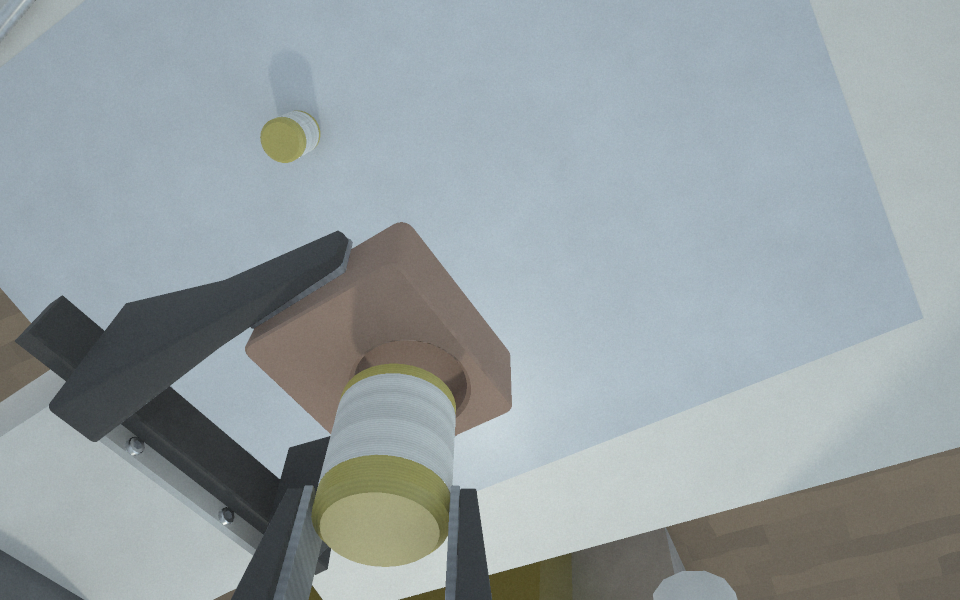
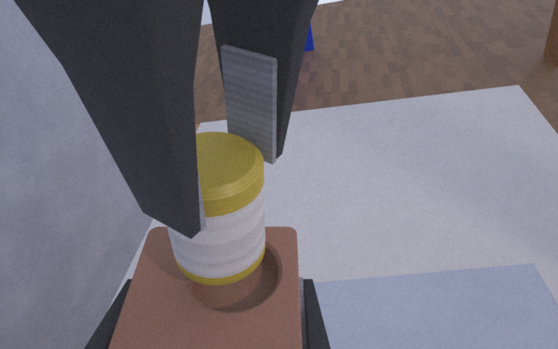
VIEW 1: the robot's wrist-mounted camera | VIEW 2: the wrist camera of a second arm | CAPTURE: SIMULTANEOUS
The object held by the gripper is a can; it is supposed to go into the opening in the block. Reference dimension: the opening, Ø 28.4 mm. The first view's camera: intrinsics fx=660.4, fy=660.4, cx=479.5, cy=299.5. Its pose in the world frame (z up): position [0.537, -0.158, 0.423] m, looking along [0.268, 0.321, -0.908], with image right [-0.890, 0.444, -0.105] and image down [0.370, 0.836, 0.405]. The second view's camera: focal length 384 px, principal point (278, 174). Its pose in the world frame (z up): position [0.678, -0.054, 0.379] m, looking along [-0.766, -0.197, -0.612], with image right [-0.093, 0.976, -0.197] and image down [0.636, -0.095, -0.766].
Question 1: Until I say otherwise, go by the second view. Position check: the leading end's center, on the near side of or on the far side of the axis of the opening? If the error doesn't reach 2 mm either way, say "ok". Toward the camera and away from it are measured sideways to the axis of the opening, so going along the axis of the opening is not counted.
ok
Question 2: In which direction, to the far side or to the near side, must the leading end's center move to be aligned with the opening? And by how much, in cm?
0.1 cm to the near side
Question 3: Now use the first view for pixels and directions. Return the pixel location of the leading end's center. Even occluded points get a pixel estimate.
(399, 401)
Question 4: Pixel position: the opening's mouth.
(410, 387)
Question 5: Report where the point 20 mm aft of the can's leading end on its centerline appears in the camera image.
(389, 467)
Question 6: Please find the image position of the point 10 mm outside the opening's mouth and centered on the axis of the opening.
(405, 416)
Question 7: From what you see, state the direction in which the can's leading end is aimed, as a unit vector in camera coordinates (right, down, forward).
[0.00, -0.57, 0.82]
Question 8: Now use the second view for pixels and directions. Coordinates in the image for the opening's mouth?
(234, 269)
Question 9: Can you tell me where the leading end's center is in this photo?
(221, 251)
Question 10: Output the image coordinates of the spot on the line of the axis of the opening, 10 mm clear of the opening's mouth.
(232, 249)
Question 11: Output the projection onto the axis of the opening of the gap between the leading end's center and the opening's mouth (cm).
0.8
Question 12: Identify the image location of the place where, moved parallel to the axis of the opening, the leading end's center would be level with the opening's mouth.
(223, 268)
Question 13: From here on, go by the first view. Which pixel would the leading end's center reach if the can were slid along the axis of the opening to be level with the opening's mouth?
(403, 378)
